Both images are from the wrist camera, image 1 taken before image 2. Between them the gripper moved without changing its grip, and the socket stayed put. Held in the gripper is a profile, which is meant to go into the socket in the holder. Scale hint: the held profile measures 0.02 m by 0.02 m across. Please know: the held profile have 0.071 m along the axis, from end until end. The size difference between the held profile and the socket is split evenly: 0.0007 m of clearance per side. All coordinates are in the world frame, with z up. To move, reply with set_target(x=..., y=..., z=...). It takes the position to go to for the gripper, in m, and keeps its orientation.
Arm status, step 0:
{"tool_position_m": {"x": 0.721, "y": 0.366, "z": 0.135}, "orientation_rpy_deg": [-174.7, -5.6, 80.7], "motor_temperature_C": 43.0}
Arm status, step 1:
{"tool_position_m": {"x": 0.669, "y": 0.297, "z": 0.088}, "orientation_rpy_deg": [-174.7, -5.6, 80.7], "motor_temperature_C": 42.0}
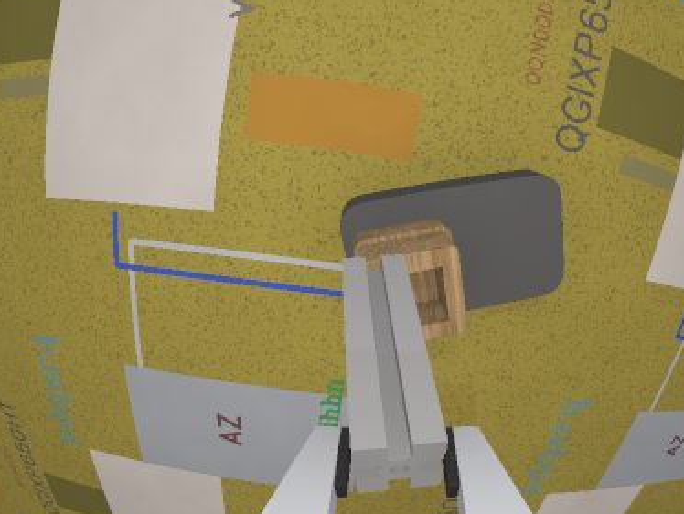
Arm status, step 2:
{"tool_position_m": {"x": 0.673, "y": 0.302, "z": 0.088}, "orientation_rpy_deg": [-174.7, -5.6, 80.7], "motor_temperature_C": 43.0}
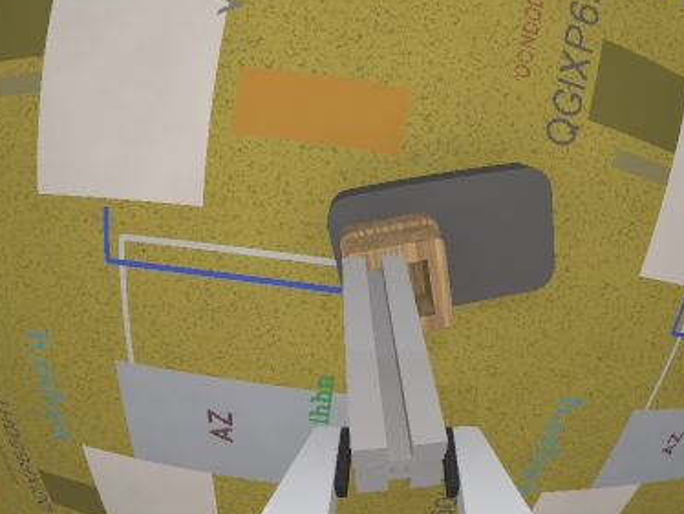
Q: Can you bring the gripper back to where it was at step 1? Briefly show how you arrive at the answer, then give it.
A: Now at {"x": 0.673, "y": 0.302, "z": 0.088}
Move by {"x": -0.004, "y": -0.005, "z": 0.000}
x: 0.673 - 0.004 = 0.669
y: 0.302 - 0.005 = 0.297
z: 0.088 + 0.000 = 0.088
Answer: set_target(x=0.669, y=0.297, z=0.088)
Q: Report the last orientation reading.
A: [-174.7, -5.6, 80.7]
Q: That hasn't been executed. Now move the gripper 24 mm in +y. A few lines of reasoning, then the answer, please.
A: Now at {"x": 0.673, "y": 0.302, "z": 0.088}
Move by {"x": 0.000, "y": 0.024, "z": 0.000}
x: 0.673 + 0.000 = 0.673
y: 0.302 + 0.024 = 0.326
z: 0.088 + 0.000 = 0.088
Answer: set_target(x=0.673, y=0.326, z=0.088)
